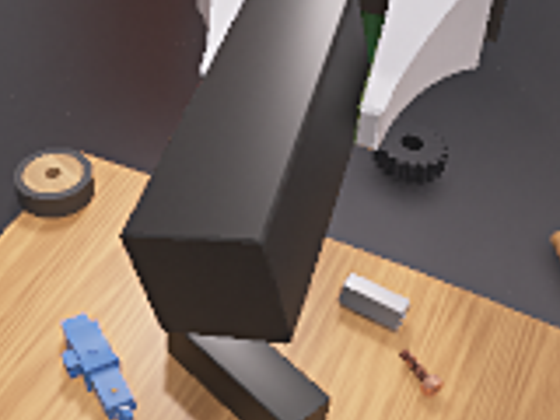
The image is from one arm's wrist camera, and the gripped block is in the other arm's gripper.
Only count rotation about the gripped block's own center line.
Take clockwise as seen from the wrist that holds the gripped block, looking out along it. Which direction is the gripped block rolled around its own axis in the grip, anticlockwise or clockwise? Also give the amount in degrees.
15° clockwise
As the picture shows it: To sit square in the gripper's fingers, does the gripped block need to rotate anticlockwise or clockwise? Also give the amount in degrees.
15° clockwise
